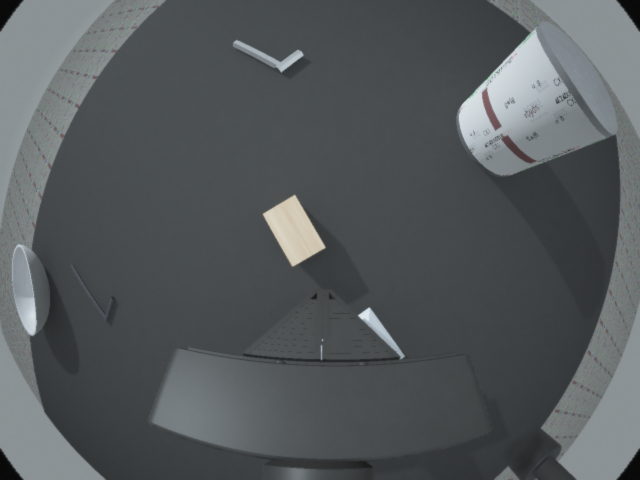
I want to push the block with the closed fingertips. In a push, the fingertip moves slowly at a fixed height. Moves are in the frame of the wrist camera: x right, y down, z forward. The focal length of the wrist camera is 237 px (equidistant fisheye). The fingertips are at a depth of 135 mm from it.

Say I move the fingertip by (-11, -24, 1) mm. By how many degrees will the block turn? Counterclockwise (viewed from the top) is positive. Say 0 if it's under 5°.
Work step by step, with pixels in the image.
The push goes from (323, 293) to (304, 252).
In the image, it goes mostly up.
The center of mass is at (295, 231).
The push's line passes through the center of mass.
Pushing up, through the center of mass, slides it with almost no turn.
Answer: 0
